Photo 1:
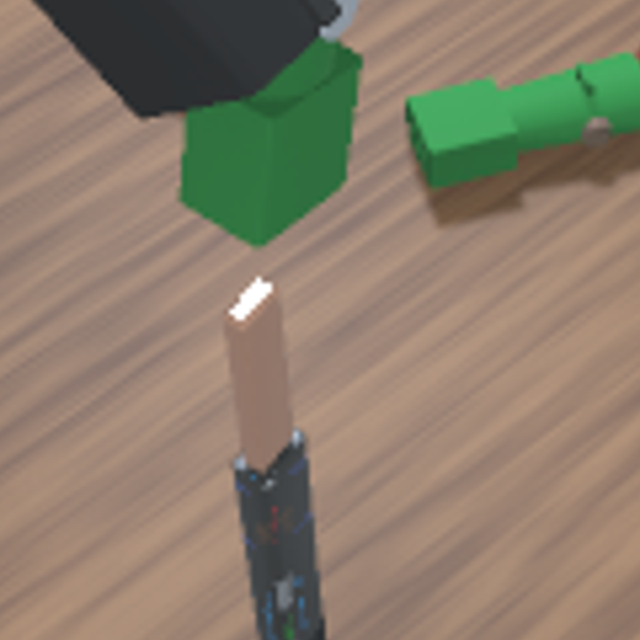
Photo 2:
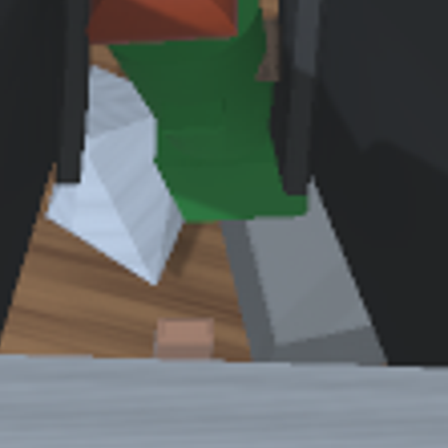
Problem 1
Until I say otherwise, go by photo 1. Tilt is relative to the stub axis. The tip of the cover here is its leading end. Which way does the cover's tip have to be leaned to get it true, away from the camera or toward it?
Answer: Away
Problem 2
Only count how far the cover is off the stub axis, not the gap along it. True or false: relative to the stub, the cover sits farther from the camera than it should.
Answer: False
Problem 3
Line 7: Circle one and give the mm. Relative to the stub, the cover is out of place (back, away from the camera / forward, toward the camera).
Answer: Forward, toward the camera, 8.9 mm
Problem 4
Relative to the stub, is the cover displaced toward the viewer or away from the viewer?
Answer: Toward the viewer
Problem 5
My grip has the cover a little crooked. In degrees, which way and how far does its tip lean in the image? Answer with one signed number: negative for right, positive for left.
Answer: 10°
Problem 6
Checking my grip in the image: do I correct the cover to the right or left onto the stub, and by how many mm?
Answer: Left, 2.5 mm
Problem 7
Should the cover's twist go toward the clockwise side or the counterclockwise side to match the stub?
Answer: counterclockwise
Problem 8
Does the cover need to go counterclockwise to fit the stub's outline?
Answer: Yes
